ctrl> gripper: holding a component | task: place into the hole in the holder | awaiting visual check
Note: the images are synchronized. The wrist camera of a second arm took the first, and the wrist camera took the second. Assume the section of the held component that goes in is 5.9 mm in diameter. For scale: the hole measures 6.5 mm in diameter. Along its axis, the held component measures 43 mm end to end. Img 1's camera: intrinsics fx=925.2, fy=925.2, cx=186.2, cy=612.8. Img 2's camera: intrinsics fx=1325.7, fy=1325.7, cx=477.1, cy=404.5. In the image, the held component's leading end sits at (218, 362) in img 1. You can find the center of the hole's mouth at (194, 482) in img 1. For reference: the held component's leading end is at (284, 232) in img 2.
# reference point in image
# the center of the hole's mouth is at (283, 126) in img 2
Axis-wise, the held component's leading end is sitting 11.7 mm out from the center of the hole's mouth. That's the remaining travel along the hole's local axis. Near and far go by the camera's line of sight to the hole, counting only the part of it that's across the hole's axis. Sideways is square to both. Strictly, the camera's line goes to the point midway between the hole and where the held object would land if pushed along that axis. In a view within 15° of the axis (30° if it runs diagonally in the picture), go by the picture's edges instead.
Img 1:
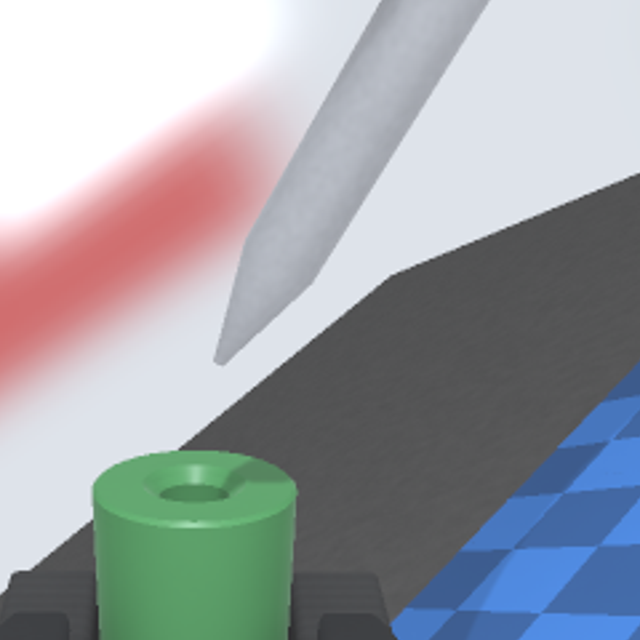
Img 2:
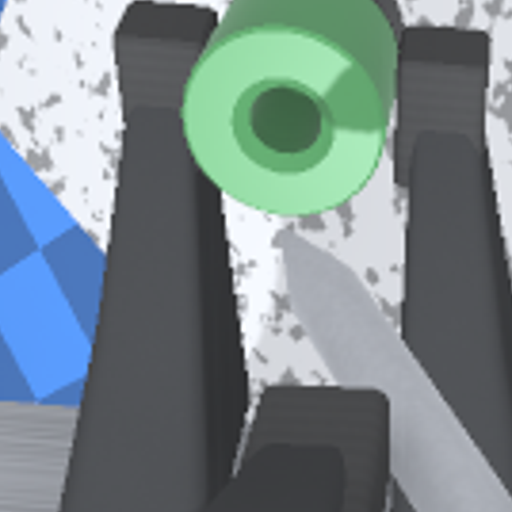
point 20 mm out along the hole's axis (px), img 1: (195, 243)
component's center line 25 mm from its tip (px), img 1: (412, 38)
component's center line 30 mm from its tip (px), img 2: (438, 466)
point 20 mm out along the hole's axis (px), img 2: (243, 233)
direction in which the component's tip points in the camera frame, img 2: [-0.45, -0.63, 0.64]
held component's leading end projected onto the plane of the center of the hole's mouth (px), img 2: (304, 171)
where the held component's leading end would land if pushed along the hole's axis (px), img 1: (216, 500)
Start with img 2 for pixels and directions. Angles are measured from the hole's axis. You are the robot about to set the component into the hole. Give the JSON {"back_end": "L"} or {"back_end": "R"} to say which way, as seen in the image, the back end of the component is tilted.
{"back_end": "R"}
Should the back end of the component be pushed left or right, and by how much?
Left, 30°
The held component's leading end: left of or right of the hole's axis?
right
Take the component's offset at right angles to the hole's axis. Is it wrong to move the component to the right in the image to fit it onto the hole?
Yes
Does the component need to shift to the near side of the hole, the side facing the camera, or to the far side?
near
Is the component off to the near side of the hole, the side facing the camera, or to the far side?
far
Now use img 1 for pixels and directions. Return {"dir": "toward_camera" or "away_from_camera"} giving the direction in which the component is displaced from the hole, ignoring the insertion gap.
{"dir": "toward_camera"}
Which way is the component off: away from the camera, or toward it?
toward
